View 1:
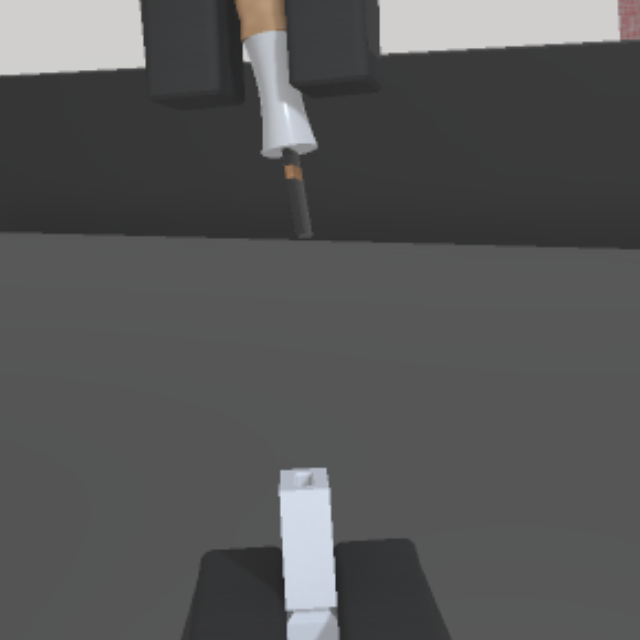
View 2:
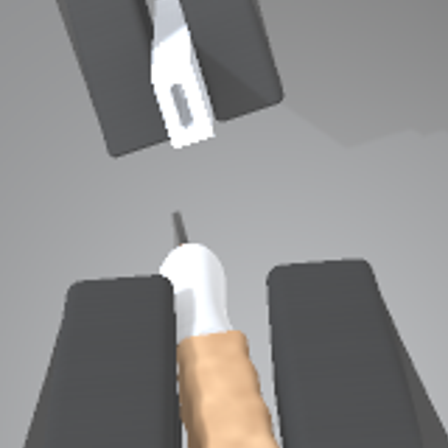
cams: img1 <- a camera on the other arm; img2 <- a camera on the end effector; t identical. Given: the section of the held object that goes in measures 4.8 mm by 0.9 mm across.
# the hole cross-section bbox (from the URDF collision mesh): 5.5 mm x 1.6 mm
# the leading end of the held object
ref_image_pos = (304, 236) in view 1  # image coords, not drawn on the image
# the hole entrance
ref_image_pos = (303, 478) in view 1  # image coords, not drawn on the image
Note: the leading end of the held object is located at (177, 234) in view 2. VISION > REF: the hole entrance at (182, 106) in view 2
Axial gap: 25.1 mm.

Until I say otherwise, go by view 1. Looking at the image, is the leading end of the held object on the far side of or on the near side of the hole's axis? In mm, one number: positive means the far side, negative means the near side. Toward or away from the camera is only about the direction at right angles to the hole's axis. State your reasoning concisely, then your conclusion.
View 1: leading end at (304, 236), hole at (303, 478)
View 2: leading end at (177, 234), hole at (182, 106)
Let g be the gap along the axis, d the offset away from view 1's camera, and s the offset to the right in view 1
s ≈ 1.7 mm
In view 1 it looks 25.2 mm out along the axis: 0.97 g + 0.23 d = 25.2
In view 2 it looks 12.0 mm out along the axis: 0.34 g + 0.9 d + 0.27 s = 12.0
Solving: g = 25.2 mm, d = 3.3 mm
Answer: 3.3
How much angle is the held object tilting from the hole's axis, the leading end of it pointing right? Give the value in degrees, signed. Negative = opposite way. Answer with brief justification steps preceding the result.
Leading end at (304, 236)
20 mm back along its center line: (275, 69)
If it were straight, that would be at (293, 64)
The difference has a component of 18.2 px left
At about 8.39 px/mm, that's 18.2 / 8.39 = 2.2 mm
Its back end leans asin(2.2 / 20) = 6° that way, so its leading end points right
Answer: 6
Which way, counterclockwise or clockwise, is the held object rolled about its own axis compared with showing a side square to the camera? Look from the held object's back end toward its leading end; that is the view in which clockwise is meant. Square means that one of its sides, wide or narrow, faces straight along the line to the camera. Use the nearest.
Clockwise
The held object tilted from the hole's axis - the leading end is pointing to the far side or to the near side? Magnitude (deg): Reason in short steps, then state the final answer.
If it were straight, the held object would be seen about 90° from end-on
It's seen about 94° from end-on
Its back end leans 94 - 90 = 4° to the far side, so its leading end points to the near side
Answer: Near side, 4°
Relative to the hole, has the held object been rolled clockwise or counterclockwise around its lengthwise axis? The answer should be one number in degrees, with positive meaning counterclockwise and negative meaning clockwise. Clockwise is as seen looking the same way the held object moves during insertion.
-14
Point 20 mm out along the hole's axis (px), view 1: (292, 284)
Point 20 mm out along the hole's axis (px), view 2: (183, 175)
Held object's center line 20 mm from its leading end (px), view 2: (207, 352)
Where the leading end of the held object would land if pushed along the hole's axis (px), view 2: (177, 137)
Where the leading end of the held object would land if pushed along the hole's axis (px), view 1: (319, 470)
